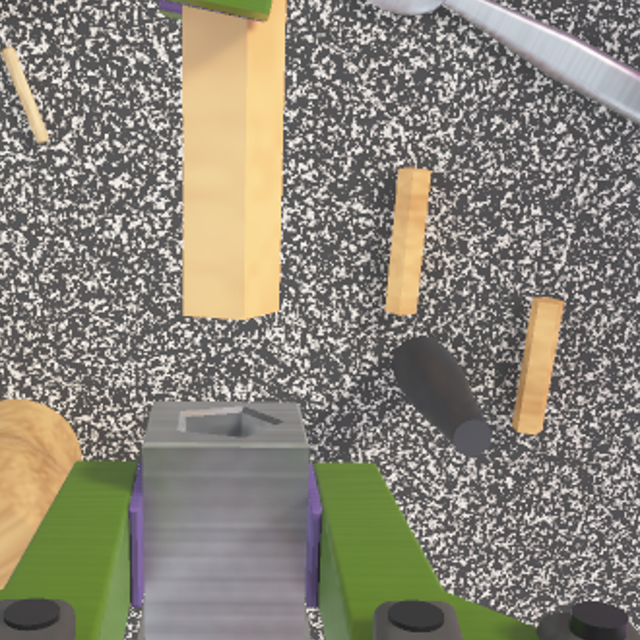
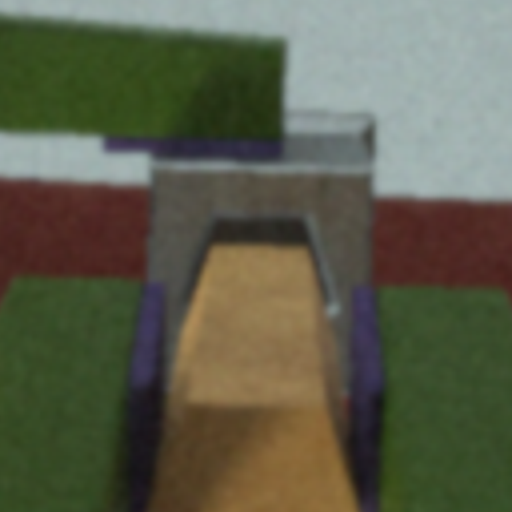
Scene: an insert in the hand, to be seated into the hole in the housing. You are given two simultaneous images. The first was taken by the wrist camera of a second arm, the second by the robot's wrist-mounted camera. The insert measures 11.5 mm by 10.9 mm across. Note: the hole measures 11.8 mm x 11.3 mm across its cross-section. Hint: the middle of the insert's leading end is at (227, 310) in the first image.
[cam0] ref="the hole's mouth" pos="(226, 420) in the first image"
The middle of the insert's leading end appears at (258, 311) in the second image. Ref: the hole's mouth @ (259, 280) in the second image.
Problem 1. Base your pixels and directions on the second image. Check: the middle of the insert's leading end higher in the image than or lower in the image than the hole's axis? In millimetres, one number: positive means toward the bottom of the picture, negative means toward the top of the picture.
0
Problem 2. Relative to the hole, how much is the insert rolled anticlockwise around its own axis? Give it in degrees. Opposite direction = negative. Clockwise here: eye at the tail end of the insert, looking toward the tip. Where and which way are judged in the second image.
0
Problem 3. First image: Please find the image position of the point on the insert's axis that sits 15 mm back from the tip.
(228, 177)
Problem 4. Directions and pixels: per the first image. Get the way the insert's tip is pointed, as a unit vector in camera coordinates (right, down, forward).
[-0.01, 0.96, 0.28]
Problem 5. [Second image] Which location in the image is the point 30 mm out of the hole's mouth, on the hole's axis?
(257, 357)
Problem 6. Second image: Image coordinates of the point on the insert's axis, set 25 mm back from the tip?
(257, 385)
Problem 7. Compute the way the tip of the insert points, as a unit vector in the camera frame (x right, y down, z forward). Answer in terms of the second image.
[0.01, -0.13, 0.99]
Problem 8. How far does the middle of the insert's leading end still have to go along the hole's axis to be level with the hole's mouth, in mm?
13 mm
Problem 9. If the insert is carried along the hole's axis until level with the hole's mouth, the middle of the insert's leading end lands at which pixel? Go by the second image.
(259, 280)
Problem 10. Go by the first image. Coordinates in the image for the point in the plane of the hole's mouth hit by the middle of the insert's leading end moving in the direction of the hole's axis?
(226, 420)
